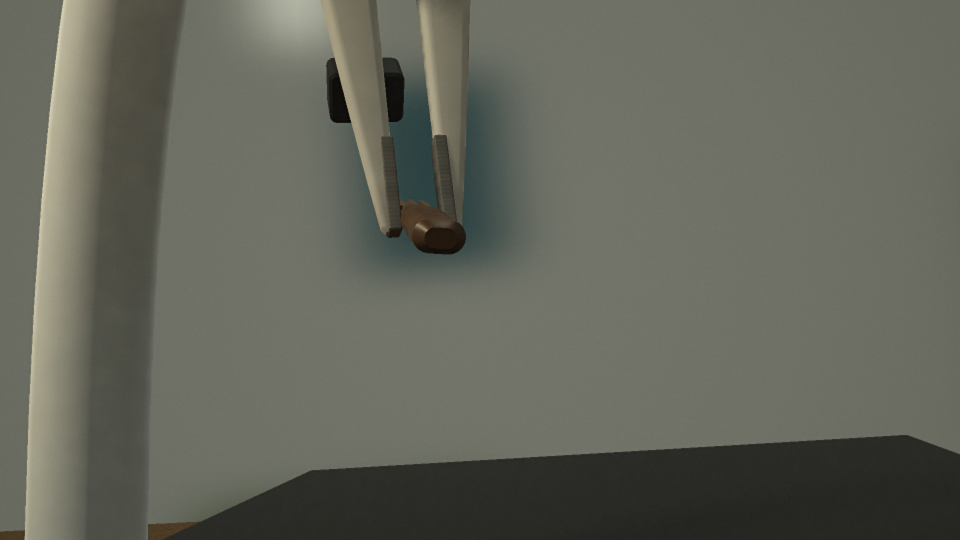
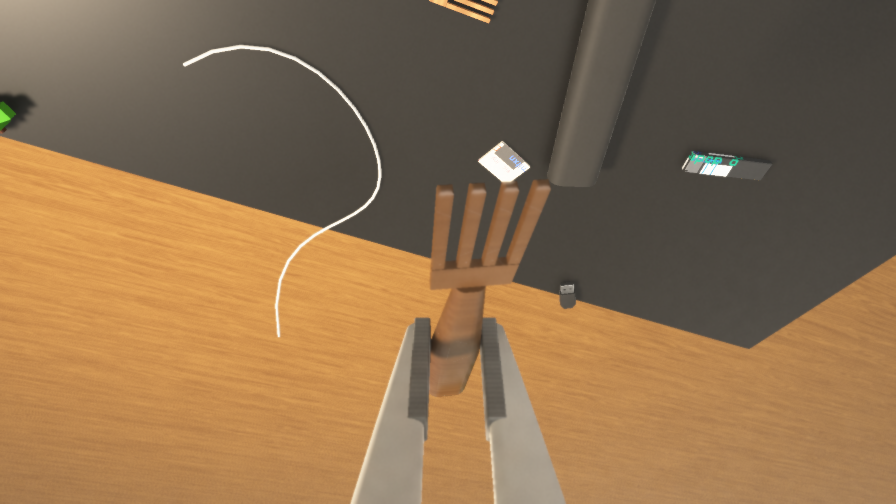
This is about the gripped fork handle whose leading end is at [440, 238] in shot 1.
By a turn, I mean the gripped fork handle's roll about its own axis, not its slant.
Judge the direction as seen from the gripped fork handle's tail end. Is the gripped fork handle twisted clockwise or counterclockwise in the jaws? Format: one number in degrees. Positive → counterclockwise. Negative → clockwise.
6.4
